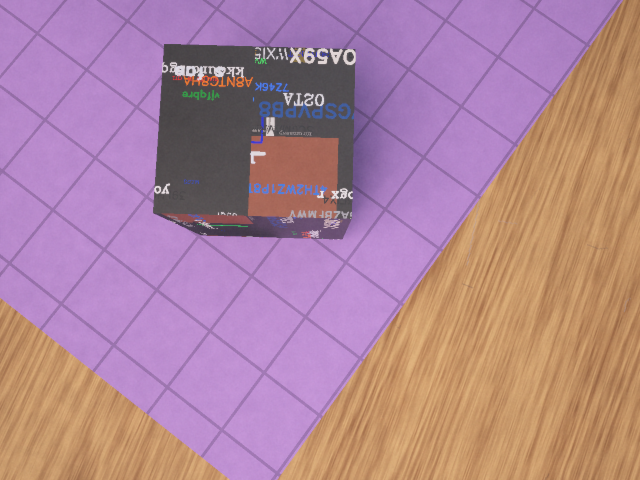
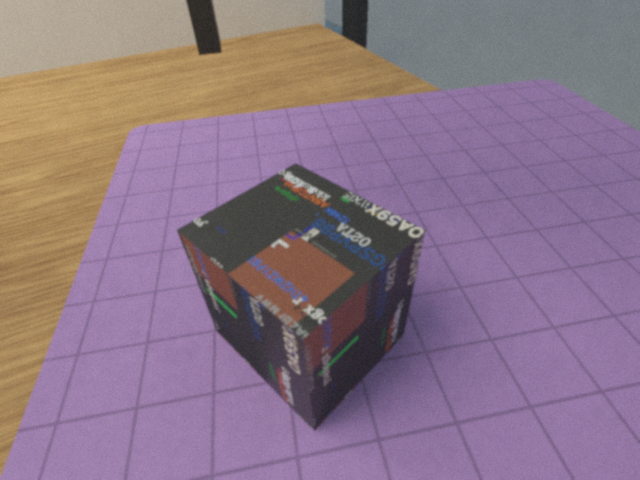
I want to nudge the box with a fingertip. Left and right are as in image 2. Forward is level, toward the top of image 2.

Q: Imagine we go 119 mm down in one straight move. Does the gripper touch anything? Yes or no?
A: Yes
